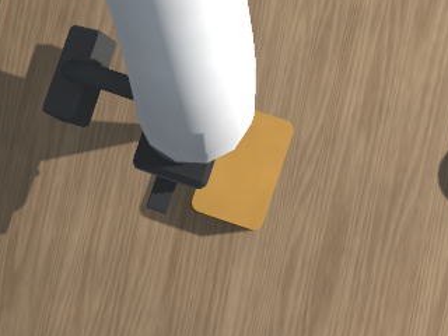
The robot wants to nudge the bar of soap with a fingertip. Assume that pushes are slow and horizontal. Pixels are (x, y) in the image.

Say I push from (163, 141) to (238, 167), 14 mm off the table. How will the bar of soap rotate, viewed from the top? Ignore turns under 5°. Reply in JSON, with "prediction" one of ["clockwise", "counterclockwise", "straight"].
{"prediction": "straight"}
